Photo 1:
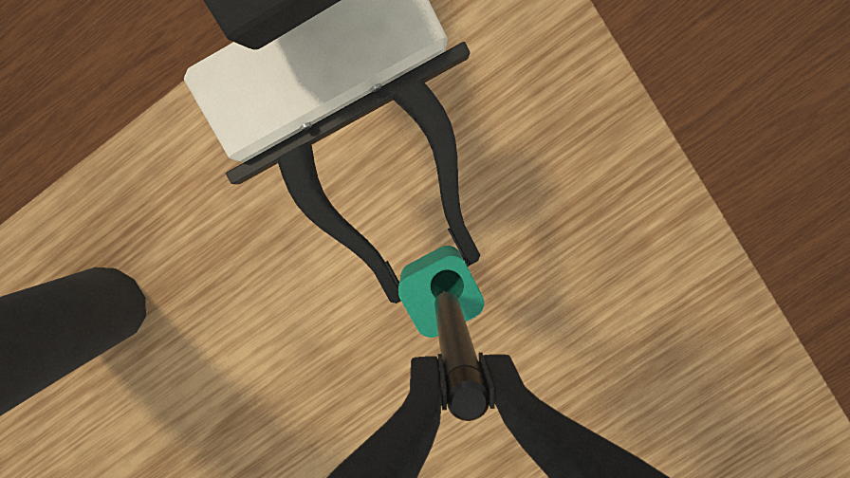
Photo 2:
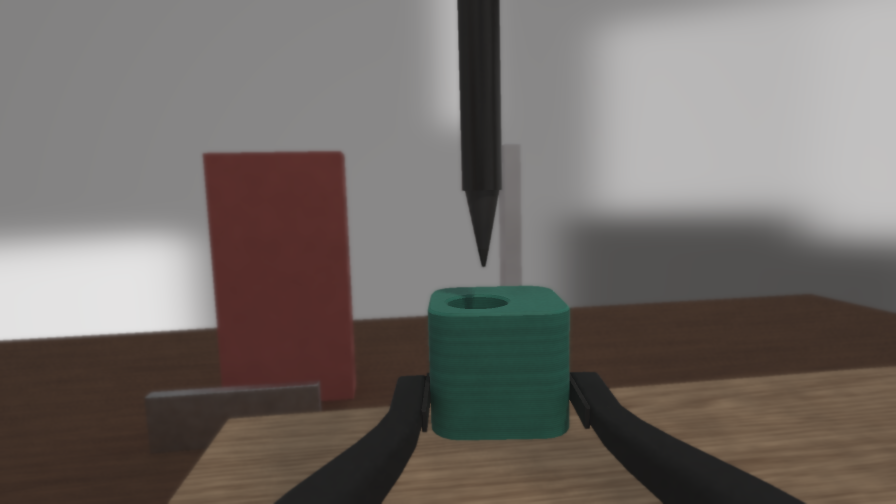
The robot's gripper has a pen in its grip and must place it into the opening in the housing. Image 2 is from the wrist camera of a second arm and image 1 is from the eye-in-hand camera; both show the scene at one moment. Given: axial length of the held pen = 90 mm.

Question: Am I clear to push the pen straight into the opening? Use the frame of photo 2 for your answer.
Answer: Yes. It's lined up and straight, so push it straight in.
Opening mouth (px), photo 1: [447, 286]
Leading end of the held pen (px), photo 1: [444, 291]
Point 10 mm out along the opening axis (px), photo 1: [448, 292]
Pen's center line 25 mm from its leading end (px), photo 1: [448, 310]
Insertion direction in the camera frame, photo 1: [-0.01, -0.15, 0.99]
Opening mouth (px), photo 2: [477, 301]
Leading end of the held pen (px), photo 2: [483, 266]
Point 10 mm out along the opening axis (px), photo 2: [476, 258]
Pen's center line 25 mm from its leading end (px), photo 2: [481, 156]
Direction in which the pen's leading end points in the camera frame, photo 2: [0.03, 0.99, 0.12]
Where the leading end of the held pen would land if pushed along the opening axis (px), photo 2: [484, 301]
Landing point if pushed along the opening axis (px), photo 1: [443, 286]
